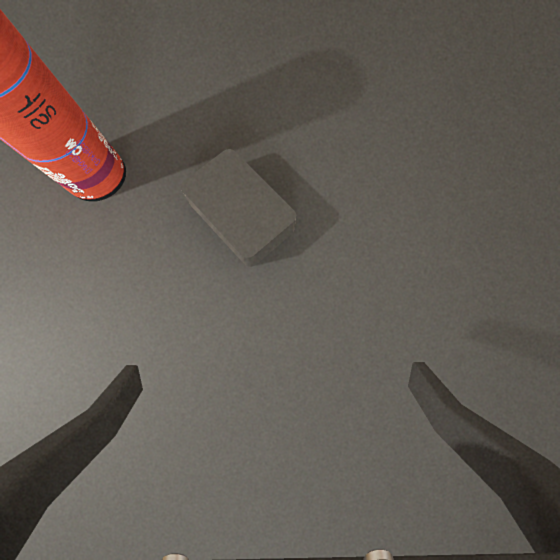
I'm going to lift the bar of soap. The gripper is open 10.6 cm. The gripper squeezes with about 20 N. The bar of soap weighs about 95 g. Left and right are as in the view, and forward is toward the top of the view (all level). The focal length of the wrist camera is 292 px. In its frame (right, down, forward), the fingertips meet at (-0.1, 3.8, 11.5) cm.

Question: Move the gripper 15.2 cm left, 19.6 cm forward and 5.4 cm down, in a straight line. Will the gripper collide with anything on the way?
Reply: Yes
